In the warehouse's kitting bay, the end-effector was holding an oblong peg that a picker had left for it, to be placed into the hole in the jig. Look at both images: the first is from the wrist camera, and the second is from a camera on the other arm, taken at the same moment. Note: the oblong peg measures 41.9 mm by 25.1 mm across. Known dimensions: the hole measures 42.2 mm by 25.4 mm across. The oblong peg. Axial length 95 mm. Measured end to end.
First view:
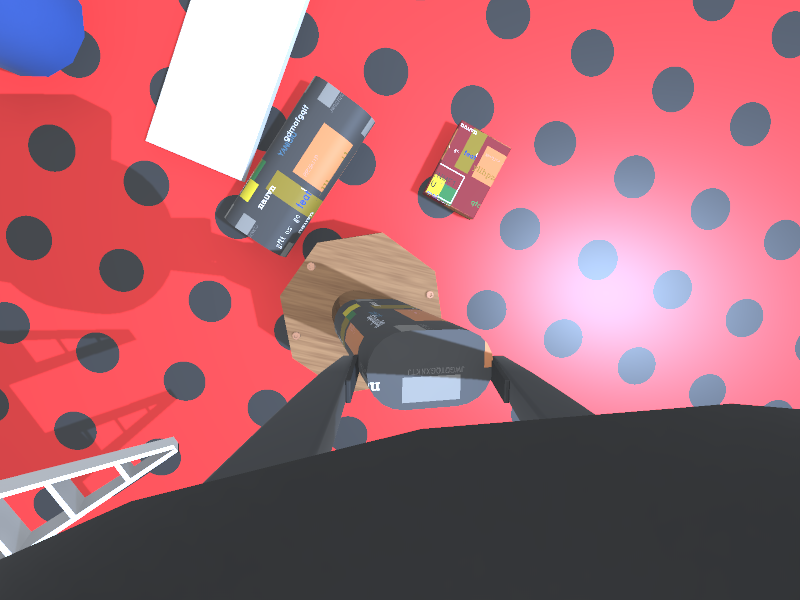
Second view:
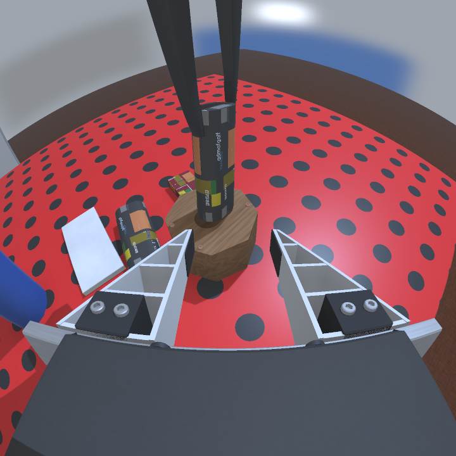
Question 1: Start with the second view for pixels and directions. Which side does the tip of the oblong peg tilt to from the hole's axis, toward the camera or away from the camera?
Toward

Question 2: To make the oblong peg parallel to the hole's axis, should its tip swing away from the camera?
Yes

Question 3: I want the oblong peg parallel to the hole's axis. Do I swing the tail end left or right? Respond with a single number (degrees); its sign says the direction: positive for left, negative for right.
4

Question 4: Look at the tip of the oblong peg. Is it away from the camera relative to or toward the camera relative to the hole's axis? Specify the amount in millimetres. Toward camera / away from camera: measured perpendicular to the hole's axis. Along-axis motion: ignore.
0.2 mm away

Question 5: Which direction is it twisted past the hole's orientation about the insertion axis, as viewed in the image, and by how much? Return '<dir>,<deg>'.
counterclockwise,12
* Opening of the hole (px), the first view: [370, 317]
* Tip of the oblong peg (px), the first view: [374, 322]
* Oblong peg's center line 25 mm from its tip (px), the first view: [384, 330]
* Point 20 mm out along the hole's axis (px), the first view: [370, 325]
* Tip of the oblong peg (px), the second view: [216, 208]
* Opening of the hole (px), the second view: [213, 212]
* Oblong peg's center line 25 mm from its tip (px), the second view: [215, 185]
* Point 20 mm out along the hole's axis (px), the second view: [211, 197]
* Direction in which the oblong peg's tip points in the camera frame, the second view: [-0.01, 0.77, 0.64]
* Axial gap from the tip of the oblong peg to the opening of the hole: 4.5 mm
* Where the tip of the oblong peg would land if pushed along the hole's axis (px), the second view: [216, 212]
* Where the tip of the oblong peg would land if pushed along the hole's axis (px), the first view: [374, 320]

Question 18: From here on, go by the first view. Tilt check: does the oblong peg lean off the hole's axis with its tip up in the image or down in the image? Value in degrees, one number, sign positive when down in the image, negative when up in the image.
3

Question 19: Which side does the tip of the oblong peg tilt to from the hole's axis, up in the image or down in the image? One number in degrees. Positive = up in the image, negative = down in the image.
-3
